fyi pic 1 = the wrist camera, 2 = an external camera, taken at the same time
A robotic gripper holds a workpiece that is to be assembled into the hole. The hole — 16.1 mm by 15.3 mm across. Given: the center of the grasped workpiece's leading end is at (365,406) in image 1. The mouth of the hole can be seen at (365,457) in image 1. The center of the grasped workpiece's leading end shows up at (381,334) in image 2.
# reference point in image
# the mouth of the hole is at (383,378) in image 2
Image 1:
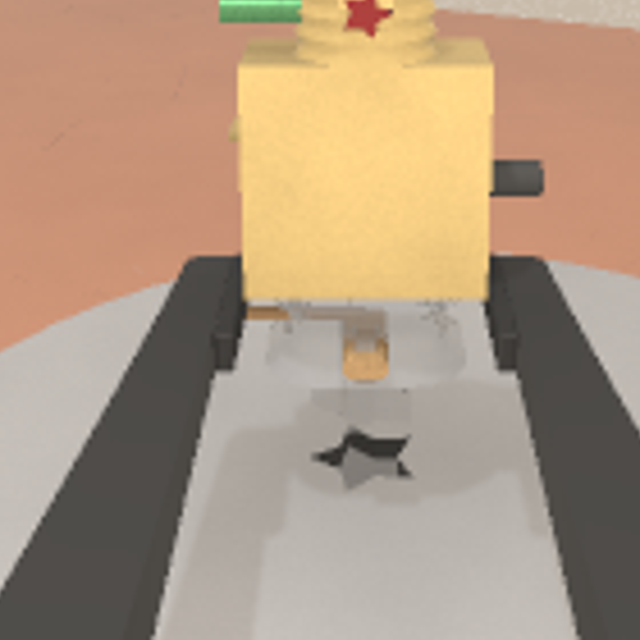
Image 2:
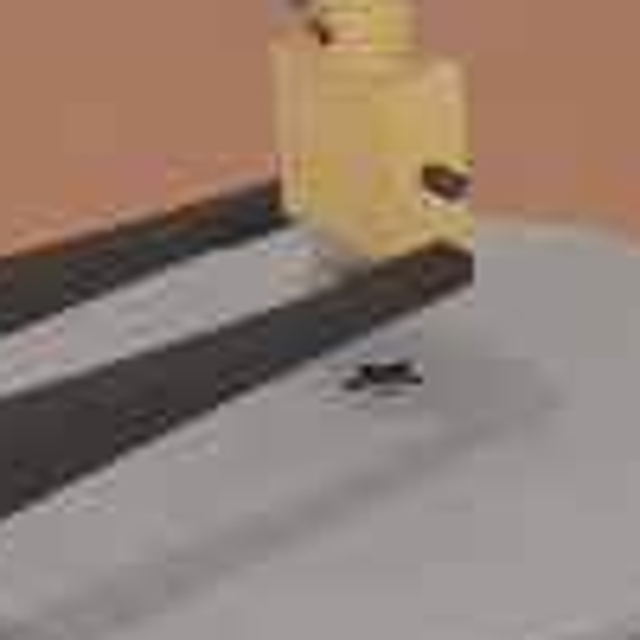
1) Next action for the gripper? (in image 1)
It's lined up and straight, so push it straight in.
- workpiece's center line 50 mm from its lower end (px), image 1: (365,69)
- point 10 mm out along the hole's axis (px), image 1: (365,395)
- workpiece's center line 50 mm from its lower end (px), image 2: (365,65)
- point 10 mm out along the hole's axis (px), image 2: (380,325)
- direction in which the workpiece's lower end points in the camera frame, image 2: [0.03, 0.96, 0.28]
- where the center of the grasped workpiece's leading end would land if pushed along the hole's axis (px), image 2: (383,378)
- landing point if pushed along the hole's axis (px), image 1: (365,457)
